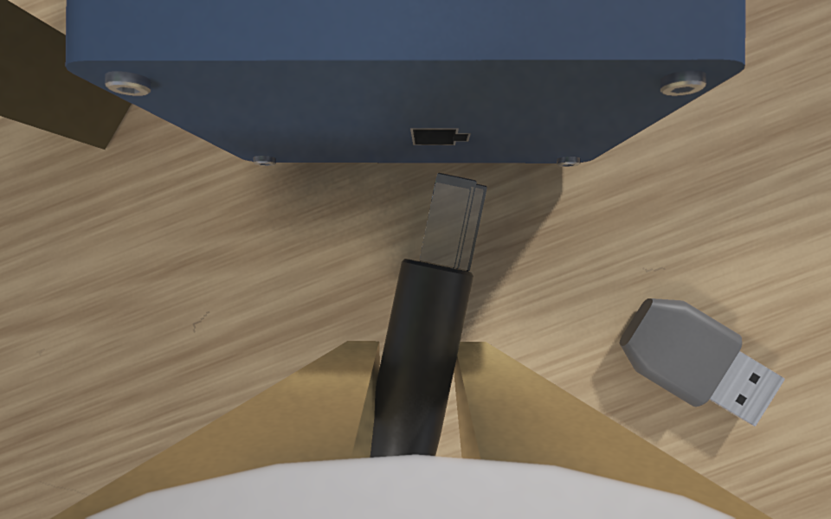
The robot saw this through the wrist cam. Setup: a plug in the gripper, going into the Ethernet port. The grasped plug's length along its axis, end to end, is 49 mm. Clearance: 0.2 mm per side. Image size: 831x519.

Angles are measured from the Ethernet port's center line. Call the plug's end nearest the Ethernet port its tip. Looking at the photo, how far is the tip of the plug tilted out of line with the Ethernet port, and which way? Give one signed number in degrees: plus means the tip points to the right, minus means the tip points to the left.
11°
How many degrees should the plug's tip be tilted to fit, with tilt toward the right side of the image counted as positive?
-11°
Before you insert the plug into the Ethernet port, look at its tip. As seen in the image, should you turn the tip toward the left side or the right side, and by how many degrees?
The left side, 11 degrees
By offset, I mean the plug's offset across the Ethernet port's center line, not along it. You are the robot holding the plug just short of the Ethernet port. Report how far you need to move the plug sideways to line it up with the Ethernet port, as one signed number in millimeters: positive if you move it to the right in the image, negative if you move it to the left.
-3.6 mm
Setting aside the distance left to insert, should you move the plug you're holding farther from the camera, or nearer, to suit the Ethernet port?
Nearer
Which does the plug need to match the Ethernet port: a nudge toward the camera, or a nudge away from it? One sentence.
It needs a nudge toward the camera.
